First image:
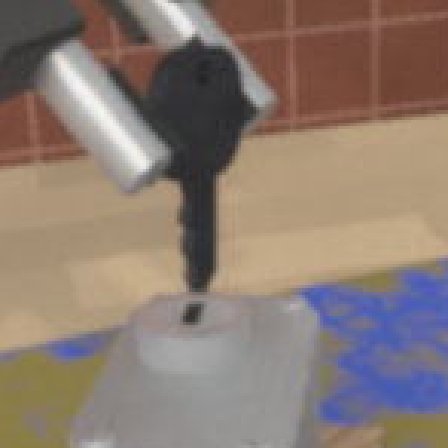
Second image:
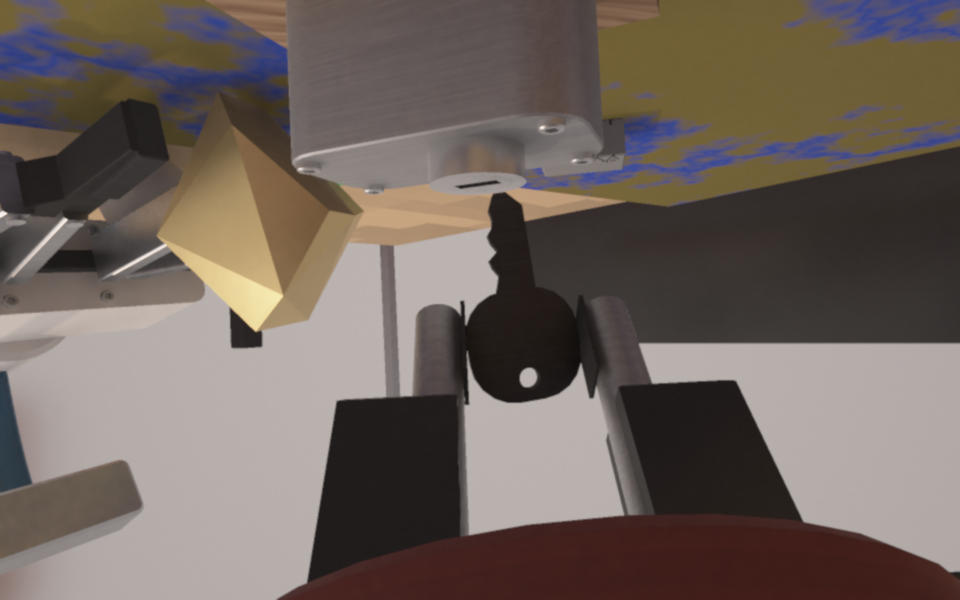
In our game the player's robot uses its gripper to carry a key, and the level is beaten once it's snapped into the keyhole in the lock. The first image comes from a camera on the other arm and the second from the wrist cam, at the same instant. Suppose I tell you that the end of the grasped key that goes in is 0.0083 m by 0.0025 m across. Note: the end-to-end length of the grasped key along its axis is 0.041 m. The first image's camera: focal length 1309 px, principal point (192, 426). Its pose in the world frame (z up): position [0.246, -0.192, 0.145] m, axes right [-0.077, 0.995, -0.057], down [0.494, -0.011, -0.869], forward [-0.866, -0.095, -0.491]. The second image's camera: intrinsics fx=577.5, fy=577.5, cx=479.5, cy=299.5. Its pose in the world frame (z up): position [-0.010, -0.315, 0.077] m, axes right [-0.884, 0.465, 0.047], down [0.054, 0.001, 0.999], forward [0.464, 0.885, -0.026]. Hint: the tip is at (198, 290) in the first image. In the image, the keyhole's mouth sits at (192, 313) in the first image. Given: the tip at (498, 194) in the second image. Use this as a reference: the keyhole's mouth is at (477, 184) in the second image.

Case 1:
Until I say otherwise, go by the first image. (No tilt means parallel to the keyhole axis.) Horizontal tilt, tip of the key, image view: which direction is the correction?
Right
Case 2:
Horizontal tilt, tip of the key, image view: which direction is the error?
Left
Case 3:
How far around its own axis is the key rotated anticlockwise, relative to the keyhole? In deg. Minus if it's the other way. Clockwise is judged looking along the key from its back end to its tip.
-28.0
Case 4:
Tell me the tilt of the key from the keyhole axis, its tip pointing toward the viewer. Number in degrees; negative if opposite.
6.0
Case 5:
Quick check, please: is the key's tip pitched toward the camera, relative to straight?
Yes
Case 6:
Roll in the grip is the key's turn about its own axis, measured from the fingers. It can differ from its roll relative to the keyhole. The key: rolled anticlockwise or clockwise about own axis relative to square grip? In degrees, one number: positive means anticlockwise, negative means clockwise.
-4.3
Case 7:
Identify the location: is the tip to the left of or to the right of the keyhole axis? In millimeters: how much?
1.1 mm right
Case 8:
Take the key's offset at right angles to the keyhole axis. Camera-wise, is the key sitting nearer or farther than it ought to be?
farther
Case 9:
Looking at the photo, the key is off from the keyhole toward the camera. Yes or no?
No
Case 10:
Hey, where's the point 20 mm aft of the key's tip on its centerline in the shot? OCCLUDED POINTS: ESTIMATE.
(196, 175)
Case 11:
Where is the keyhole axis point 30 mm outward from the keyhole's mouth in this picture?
(182, 141)
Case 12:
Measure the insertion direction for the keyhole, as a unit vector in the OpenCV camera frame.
[0.06, 0.87, 0.49]
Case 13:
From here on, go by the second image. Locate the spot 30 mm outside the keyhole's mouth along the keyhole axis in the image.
(484, 334)
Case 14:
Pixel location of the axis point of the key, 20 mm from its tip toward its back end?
(514, 293)
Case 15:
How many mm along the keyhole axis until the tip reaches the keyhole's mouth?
2.4 mm
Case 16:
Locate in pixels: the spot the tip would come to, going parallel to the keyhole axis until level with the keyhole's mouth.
(497, 182)
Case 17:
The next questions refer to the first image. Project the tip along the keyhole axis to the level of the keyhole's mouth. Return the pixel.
(198, 303)
